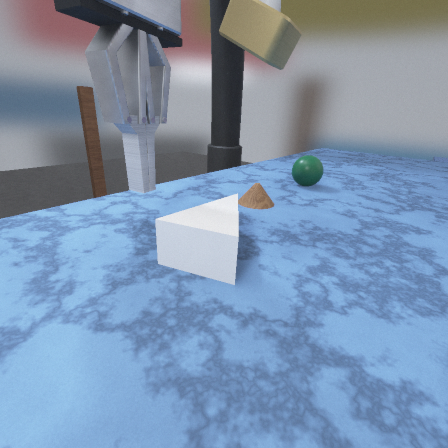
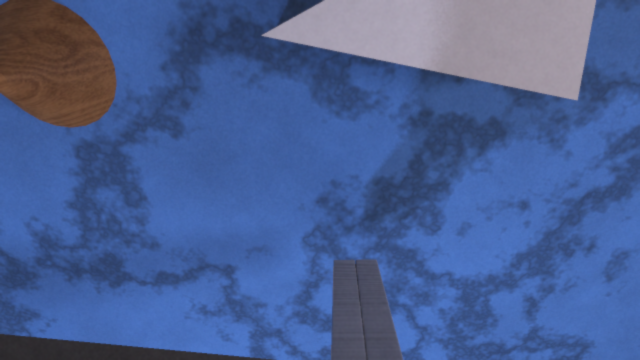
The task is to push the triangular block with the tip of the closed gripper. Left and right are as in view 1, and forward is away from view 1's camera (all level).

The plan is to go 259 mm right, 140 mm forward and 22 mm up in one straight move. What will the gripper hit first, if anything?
Nothing
